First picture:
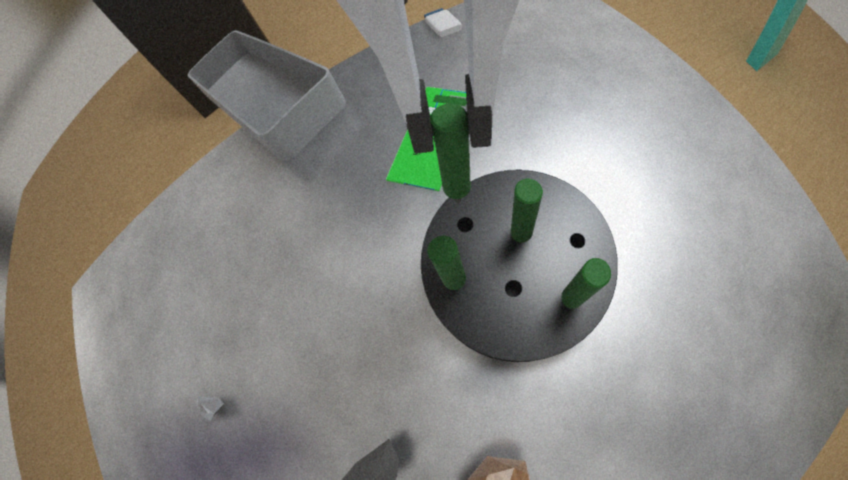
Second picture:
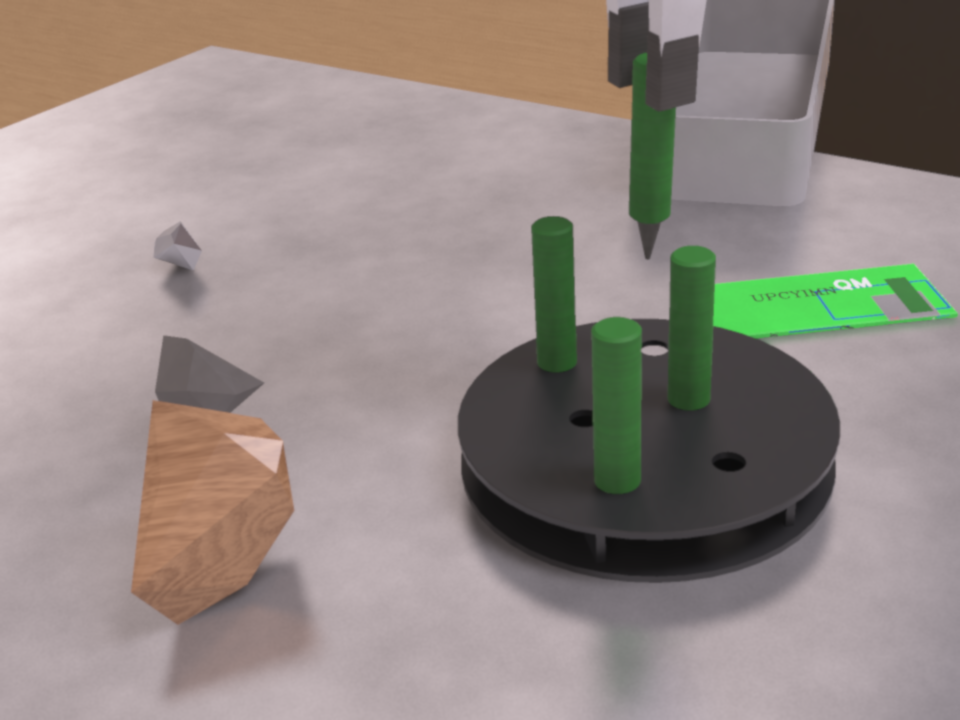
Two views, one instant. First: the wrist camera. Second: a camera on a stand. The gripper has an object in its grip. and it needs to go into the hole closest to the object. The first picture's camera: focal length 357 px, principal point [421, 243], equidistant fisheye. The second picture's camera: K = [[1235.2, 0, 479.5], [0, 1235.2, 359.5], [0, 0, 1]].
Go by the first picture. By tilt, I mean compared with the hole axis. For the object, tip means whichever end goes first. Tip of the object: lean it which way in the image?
Right
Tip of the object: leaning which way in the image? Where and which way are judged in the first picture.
Left
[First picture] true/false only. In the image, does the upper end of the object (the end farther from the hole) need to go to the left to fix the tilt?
true
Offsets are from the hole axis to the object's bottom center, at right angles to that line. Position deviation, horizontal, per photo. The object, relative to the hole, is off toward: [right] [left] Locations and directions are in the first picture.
Left
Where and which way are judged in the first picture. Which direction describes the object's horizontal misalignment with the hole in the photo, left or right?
Left
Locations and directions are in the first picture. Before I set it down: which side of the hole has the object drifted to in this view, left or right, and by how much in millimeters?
Left, 1.5 millimeters
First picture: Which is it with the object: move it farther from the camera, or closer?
Move it farther from the camera, 2.4 mm.
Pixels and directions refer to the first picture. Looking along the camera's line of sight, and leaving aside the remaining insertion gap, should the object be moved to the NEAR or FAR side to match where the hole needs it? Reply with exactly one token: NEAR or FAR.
FAR
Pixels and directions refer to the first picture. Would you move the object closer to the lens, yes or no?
No
